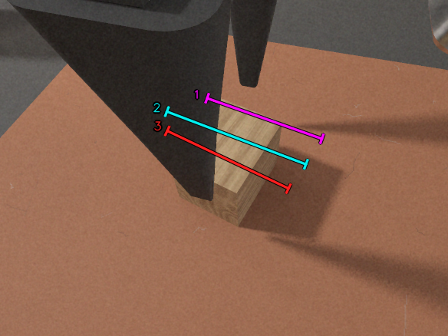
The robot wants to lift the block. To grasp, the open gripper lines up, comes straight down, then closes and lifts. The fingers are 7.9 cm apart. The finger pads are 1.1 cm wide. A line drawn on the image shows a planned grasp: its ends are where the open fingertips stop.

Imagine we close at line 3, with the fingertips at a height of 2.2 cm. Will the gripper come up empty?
No
